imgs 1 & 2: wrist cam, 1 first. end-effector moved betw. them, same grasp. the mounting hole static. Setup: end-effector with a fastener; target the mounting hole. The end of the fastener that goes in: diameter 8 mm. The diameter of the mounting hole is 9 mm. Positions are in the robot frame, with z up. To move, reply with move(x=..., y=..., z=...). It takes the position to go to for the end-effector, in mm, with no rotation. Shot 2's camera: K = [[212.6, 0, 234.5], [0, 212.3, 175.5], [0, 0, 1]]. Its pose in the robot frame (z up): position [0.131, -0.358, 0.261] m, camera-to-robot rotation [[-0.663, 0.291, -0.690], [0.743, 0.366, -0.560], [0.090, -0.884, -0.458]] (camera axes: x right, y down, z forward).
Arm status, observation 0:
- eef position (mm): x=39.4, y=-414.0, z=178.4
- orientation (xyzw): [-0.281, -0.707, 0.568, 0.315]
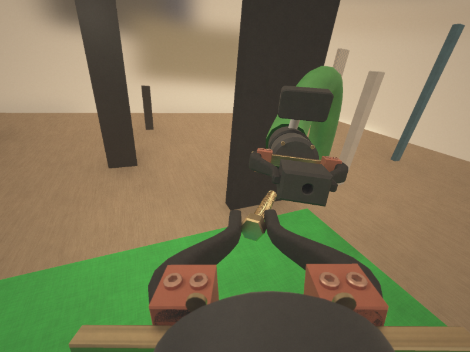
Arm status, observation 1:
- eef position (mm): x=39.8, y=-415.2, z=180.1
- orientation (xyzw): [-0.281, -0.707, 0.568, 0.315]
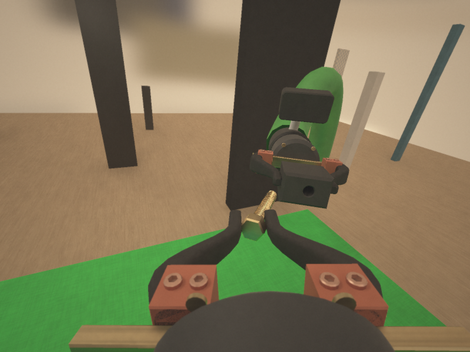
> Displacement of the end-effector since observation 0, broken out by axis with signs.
x=0.4, y=-1.2, z=1.7

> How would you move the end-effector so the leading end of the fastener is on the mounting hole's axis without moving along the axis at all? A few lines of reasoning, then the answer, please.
Now at x=39.8, y=-415.2, z=180.1
Move by x=-16.0, y=25.1, z=3.3
x: 39.8 - 16.0 = 23.8
y: -415.2 + 25.1 = -390.1
z: 180.1 + 3.3 = 183.4
Answer: move(x=23.8, y=-390.1, z=183.4)

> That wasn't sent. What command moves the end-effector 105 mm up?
move(x=39.8, y=-415.2, z=285.1)
